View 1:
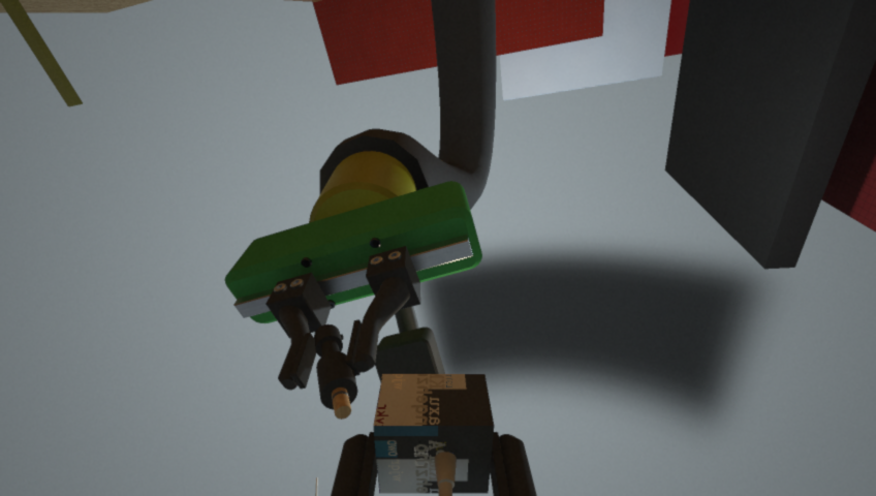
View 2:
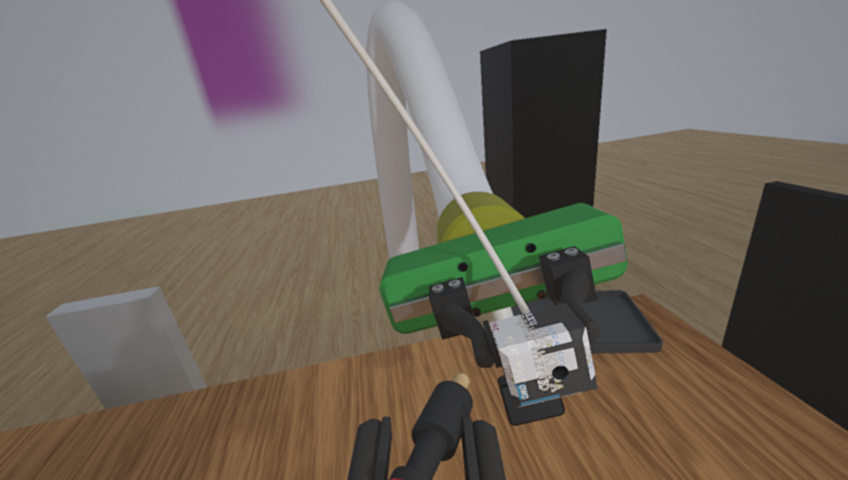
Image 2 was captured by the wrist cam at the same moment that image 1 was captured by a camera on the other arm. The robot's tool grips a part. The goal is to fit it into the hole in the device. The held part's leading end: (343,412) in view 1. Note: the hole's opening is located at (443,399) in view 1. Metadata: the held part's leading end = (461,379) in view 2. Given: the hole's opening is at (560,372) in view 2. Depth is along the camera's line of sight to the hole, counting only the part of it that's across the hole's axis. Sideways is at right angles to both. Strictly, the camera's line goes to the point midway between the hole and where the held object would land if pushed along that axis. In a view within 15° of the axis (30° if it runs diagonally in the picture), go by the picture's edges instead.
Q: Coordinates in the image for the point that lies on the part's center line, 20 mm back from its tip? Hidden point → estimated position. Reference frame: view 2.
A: (439,428)
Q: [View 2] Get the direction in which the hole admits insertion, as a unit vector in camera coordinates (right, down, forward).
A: [0.02, -0.29, 0.96]
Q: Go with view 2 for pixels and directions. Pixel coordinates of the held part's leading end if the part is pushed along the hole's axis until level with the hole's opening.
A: (460,373)
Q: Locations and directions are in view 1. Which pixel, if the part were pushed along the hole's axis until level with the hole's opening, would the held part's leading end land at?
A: (341,420)
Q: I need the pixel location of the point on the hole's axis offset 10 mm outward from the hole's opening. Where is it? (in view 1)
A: (442,373)
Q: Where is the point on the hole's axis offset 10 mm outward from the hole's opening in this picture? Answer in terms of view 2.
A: (572,394)
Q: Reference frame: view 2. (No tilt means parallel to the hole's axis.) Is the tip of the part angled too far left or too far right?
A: Too far right
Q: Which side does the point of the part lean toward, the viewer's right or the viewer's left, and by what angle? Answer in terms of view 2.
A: The viewer's right, 20°
